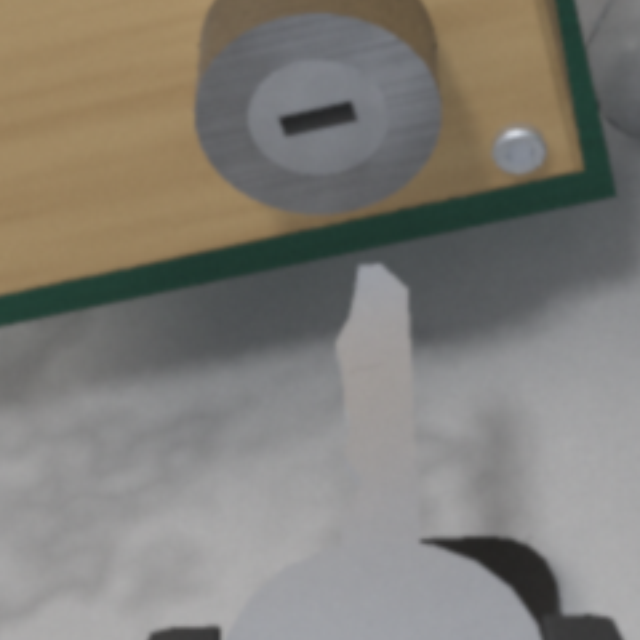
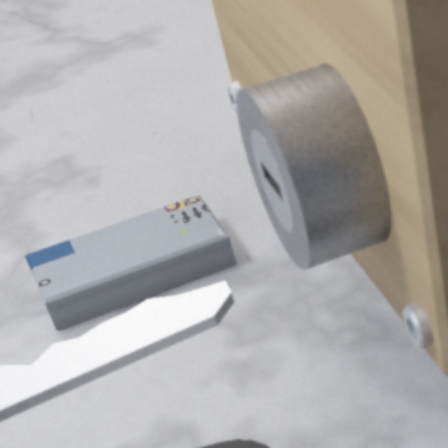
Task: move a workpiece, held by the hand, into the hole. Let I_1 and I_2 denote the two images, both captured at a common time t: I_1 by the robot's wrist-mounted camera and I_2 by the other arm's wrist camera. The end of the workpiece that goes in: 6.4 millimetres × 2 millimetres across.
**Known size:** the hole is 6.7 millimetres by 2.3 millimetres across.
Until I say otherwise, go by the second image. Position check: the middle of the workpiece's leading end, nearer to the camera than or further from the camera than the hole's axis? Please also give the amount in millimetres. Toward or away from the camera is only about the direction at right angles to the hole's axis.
Further, 5 mm

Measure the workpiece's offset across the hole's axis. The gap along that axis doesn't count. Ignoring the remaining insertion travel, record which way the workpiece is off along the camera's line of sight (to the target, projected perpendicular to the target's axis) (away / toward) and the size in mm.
Away, 5 mm

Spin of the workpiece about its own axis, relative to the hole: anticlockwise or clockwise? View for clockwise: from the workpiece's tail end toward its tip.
Clockwise

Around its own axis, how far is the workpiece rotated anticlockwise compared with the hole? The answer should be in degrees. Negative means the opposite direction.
-13.2

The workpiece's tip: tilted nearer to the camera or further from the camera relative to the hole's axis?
Nearer

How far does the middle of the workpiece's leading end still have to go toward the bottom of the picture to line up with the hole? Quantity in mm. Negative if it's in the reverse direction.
-10

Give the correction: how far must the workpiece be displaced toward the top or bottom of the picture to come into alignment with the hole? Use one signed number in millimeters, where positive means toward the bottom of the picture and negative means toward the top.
-10 mm

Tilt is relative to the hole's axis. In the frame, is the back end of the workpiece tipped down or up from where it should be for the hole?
down

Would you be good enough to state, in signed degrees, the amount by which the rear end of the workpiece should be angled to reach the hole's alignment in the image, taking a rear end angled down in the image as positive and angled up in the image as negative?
-4.1°
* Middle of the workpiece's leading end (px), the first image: [370, 272]
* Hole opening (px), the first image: [318, 118]
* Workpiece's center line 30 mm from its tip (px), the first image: [379, 553]
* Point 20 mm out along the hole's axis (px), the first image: [318, 266]
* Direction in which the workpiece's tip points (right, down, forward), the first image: [-0.03, -0.75, 0.67]
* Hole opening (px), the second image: [272, 181]
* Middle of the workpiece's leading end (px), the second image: [229, 291]
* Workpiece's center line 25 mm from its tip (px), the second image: [28, 380]
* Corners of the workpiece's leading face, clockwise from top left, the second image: [225, 280], [230, 291], [234, 301], [229, 291]
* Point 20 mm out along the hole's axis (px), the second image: [103, 238]
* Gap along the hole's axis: 8 mm
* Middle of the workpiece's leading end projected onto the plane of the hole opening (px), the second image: [295, 267]
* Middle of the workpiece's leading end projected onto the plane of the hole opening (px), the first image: [368, 212]

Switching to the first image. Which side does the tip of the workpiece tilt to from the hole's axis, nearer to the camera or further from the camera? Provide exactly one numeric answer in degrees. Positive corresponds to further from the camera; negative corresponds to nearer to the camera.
-5.8

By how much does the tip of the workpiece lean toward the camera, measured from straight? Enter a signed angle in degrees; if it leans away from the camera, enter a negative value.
5.8°

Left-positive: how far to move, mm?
4 mm

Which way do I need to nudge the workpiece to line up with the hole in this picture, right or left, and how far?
Left, 4 mm
